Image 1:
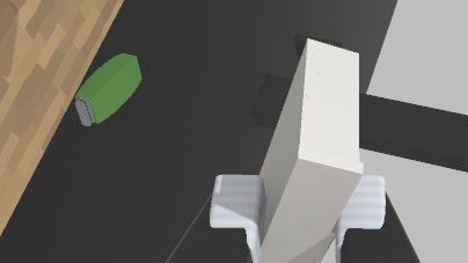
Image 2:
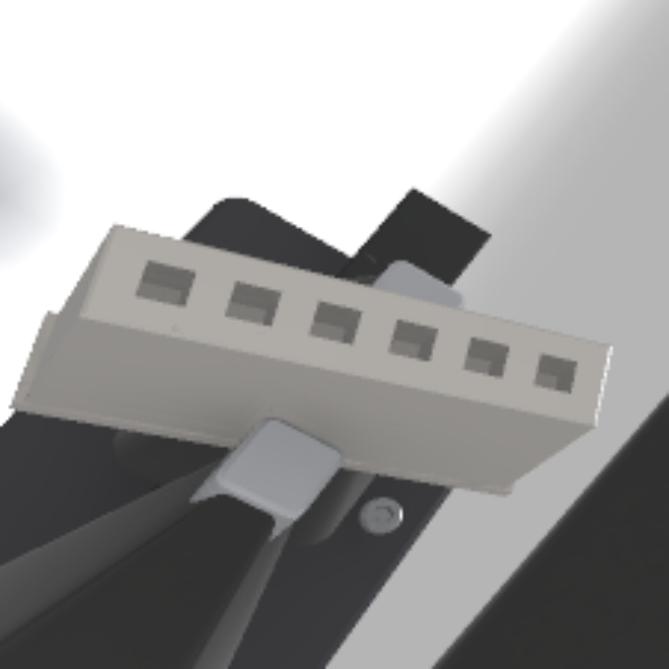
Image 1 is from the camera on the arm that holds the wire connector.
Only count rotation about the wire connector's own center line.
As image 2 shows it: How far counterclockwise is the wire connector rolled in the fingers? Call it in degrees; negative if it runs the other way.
20
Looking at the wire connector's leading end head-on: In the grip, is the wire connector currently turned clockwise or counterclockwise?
counterclockwise
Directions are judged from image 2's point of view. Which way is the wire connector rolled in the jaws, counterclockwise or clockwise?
counterclockwise
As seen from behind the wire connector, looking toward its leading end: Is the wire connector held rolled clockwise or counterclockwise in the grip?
clockwise
